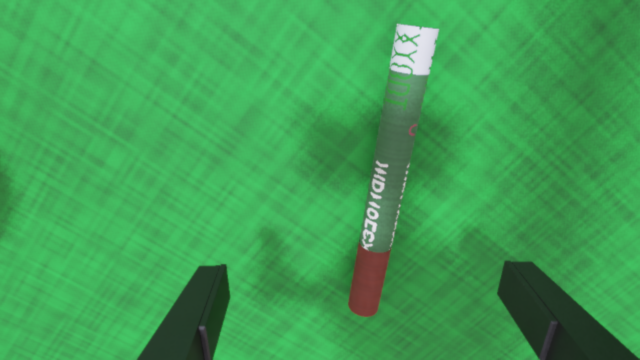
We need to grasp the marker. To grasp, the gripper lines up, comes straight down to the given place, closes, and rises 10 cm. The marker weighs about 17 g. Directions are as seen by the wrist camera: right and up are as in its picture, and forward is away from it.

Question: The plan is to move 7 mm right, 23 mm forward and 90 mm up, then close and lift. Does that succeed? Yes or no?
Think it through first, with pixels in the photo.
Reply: Open fingertips: (261, 36) and (491, 36)
Their height above the table: 6 mm
Way in: clear.
The fingers overlap it by 11 mm from their tips.
Width at the pads: 15 mm
Once gripped, the pads press on it head-on.
Weight: about 17 g
Center of mass: (385, 189), 67 mm horizontally from the middle of where it's gripped
The pads can hold that.
Answer: Yes
